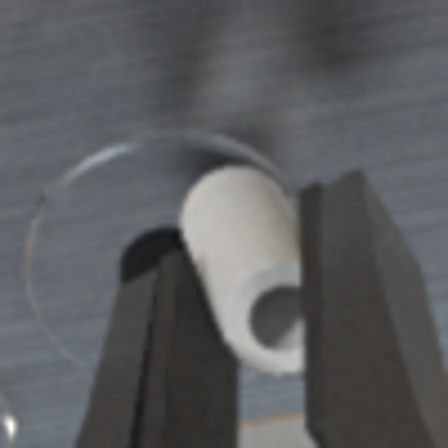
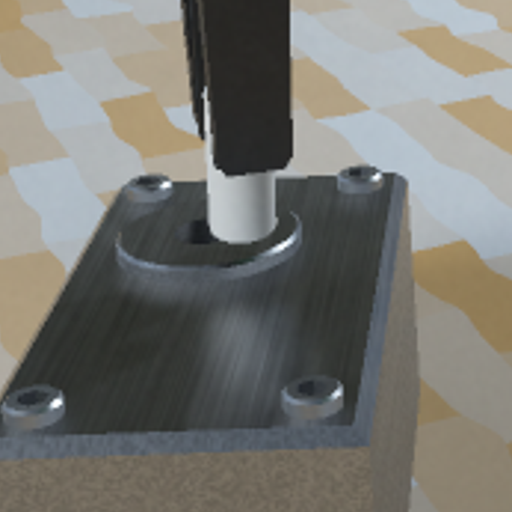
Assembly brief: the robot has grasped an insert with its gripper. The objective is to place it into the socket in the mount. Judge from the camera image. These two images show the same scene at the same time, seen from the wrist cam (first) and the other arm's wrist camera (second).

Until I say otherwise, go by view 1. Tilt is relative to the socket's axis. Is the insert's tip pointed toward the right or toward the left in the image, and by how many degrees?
Toward the left, 10.1°
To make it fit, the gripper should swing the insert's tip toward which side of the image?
Right
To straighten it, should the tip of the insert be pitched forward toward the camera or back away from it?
The tip should be pitched forward toward the camera.
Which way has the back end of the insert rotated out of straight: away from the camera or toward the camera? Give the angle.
Toward the camera, 7.0°
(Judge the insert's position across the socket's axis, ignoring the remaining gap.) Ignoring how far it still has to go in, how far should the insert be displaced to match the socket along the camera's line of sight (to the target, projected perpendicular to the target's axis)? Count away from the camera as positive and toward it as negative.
+6.2 mm
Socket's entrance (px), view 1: (172, 273)
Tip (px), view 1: (235, 217)
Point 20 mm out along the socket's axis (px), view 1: (157, 434)
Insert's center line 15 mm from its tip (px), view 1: (277, 305)
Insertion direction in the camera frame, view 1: [0.00, -0.39, 0.92]
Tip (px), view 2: (242, 224)
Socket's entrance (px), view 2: (208, 230)
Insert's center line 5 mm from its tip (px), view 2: (241, 185)
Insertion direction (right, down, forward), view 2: [0.05, 0.98, 0.20]
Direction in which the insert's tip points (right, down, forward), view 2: [-0.01, 0.92, 0.39]
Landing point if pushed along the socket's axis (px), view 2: (244, 248)
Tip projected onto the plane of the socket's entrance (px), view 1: (235, 199)
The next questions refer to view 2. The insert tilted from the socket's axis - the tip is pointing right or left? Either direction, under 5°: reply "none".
none
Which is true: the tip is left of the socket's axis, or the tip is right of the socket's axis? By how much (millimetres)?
Right, 3.8 mm
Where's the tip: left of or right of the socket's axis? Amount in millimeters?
Right, 3.8 mm
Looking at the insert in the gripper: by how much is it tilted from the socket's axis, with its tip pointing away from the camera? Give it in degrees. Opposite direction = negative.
12.1
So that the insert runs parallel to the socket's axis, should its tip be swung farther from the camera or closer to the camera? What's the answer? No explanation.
Closer
